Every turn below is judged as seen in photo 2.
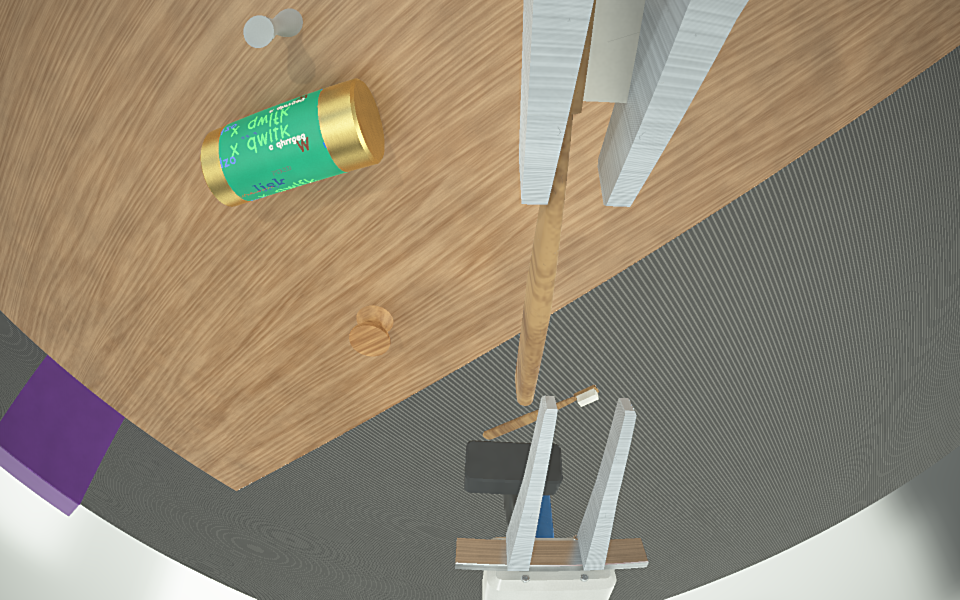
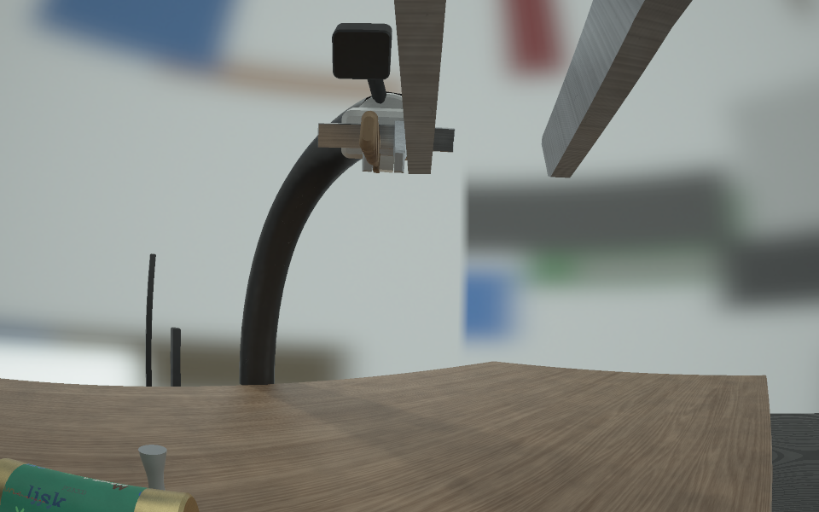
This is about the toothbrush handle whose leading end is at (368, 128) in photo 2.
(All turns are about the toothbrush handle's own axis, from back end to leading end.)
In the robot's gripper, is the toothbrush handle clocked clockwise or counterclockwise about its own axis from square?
clockwise
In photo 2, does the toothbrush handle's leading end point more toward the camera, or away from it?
toward
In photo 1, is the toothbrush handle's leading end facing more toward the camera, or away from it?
away
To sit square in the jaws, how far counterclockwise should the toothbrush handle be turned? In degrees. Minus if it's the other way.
3
